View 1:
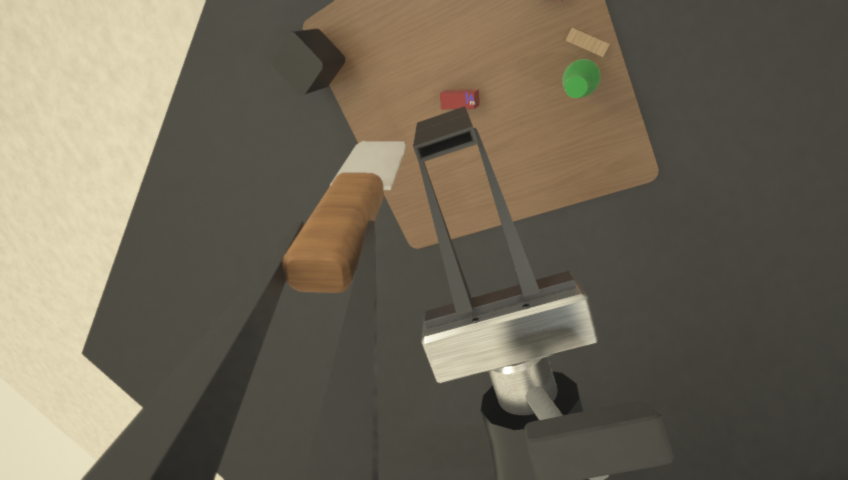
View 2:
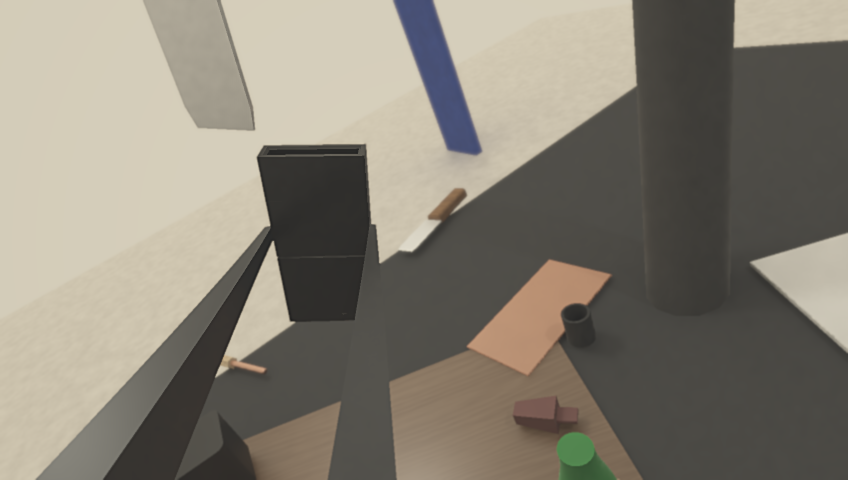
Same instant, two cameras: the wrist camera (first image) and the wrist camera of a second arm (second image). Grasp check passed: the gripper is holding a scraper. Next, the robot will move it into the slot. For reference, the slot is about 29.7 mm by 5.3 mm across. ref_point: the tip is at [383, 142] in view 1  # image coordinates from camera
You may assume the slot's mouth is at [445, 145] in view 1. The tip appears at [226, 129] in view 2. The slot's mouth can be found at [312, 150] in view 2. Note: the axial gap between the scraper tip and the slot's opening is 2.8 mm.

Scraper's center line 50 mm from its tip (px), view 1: [366, 175]
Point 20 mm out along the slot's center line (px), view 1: [446, 154]

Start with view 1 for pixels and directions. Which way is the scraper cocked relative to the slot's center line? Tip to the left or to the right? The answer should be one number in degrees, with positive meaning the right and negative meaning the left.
+3.6

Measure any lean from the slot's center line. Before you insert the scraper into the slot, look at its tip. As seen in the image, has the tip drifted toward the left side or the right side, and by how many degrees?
The right side, 3.6 degrees
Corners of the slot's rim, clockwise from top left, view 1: [418, 149], [469, 131], [472, 141], [421, 158]

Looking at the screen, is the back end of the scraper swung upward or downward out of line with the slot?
downward

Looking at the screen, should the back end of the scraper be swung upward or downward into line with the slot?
upward

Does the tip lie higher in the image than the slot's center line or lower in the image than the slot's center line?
Higher

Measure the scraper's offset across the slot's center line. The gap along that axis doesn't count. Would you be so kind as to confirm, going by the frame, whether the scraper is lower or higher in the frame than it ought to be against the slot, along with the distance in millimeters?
Higher, 2 mm
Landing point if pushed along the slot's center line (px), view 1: [383, 141]

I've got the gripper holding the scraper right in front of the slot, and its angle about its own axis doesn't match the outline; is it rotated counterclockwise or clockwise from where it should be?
It's rotated 18.5° clockwise from where it should be.
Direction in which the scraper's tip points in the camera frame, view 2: [0.08, 0.80, 0.60]
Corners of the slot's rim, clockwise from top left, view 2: [269, 147], [358, 146], [357, 152], [265, 154]
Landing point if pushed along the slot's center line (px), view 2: [227, 136]
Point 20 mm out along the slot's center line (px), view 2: [304, 89]

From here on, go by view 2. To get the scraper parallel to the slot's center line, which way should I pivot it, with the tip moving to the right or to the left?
Left

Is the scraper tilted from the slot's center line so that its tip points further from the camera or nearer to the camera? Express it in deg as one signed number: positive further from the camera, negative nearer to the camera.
+1.9
